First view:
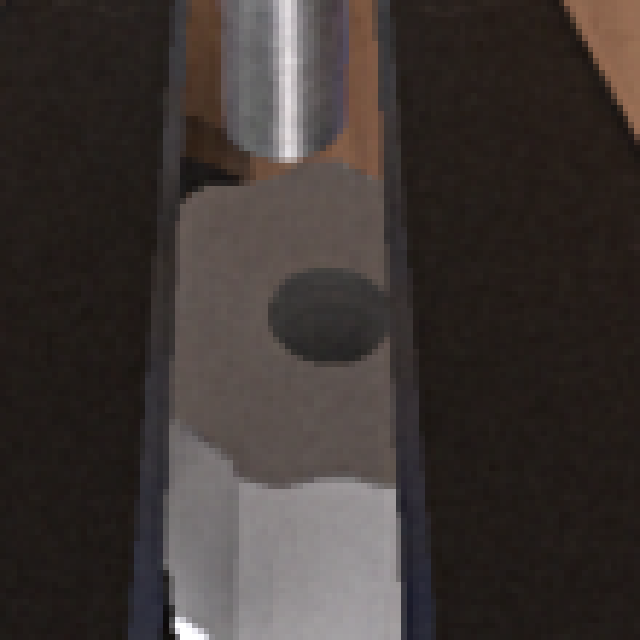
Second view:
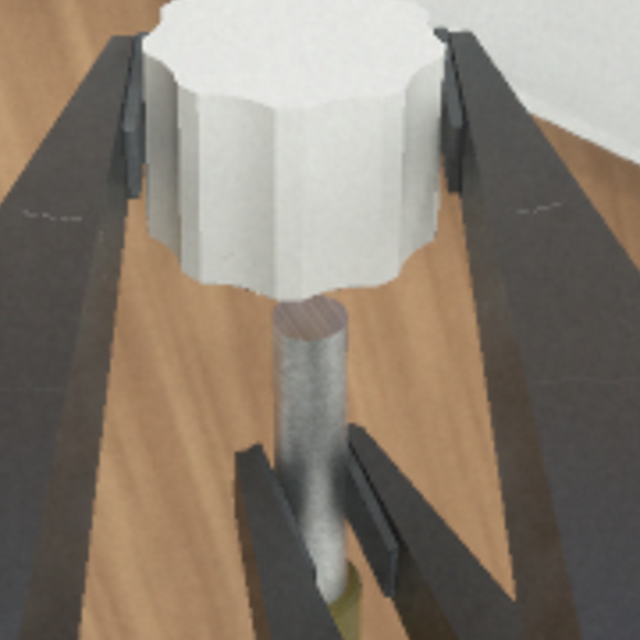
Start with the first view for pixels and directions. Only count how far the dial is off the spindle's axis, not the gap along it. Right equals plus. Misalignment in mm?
3 mm
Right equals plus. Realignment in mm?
-3 mm
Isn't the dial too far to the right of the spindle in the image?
Yes
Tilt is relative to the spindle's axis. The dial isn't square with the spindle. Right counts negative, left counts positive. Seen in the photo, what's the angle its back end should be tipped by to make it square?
-2°
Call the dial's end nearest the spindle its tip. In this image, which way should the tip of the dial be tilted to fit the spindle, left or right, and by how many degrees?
Left, 2 degrees
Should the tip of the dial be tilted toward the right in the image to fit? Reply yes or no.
no
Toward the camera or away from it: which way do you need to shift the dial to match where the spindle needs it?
Away
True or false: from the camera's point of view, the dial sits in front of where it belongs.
True
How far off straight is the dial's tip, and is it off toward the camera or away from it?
2°, toward the camera
